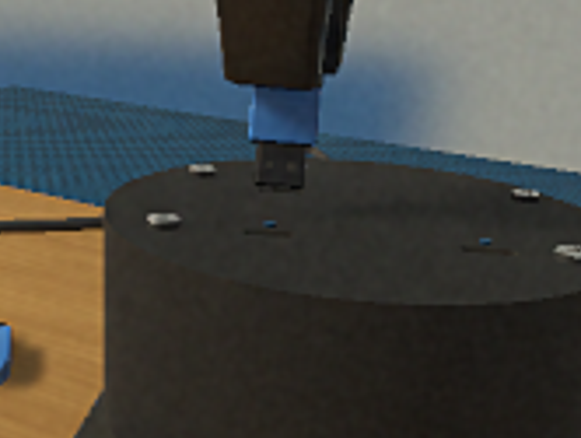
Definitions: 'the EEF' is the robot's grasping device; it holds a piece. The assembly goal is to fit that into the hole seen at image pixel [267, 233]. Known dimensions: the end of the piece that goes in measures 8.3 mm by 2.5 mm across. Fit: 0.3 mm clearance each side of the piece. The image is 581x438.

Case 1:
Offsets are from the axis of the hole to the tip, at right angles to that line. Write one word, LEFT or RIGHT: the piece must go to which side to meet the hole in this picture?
LEFT

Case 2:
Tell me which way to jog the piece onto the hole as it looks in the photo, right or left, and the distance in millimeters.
Left, 1 millimeter

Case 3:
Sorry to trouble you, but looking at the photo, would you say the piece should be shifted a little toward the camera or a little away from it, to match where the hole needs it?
toward

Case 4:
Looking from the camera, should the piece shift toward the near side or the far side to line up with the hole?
Near side

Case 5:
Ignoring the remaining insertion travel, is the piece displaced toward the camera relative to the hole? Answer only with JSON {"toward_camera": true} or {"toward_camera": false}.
{"toward_camera": false}

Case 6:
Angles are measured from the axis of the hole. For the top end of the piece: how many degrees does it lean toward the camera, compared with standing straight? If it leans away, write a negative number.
-20°

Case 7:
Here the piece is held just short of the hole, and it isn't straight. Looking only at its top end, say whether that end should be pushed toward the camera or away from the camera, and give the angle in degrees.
Toward the camera, 20°
